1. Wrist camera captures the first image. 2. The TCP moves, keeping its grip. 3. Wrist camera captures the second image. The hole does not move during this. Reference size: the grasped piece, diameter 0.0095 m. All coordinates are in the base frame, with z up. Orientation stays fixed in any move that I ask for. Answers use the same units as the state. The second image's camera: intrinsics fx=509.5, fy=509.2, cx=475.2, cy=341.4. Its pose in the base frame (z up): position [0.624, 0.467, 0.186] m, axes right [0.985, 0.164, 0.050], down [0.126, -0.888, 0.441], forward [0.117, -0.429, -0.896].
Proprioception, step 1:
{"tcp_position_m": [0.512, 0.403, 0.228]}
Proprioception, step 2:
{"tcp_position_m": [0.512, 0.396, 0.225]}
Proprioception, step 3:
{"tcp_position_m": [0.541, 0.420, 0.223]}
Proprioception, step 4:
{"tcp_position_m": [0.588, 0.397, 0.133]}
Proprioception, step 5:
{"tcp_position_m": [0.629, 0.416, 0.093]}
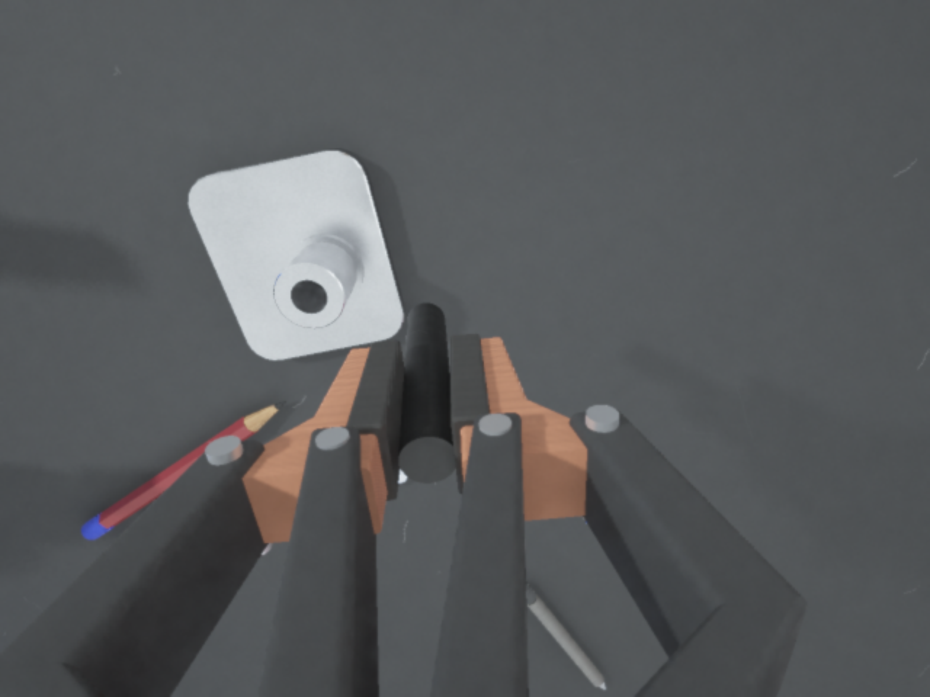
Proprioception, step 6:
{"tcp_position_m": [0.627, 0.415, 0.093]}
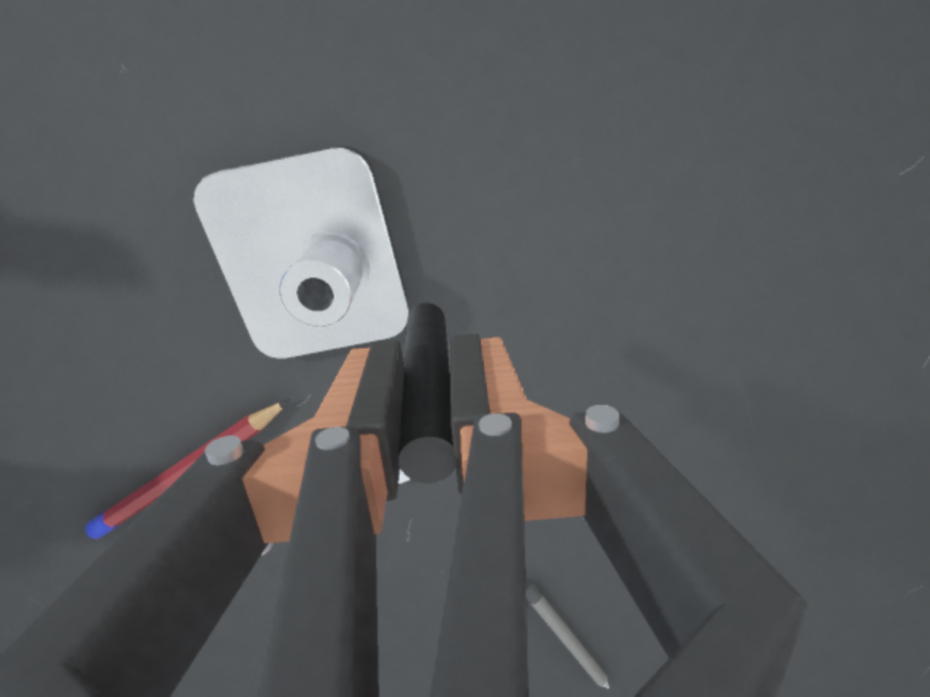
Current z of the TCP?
0.093
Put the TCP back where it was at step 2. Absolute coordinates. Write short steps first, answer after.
Now at [0.627, 0.415, 0.093]
Move by [-0.115, -0.019, 0.132]
x: 0.627 - 0.115 = 0.512
y: 0.415 - 0.019 = 0.396
z: 0.093 + 0.132 = 0.225
So: [0.512, 0.396, 0.225]
